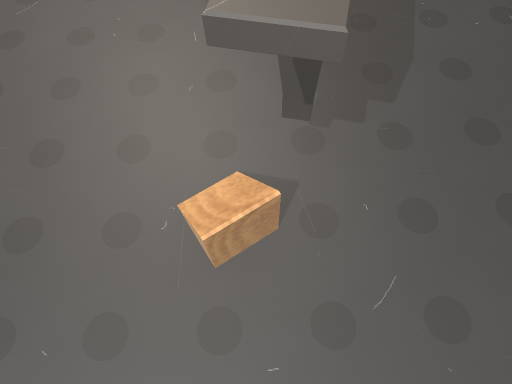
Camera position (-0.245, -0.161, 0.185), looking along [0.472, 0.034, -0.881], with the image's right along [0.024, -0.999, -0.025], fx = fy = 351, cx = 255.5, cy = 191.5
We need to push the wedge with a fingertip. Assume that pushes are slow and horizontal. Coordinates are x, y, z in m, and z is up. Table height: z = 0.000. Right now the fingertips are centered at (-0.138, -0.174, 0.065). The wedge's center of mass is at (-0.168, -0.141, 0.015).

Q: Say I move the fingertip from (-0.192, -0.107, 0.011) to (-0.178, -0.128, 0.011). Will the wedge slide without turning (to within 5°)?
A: Yes
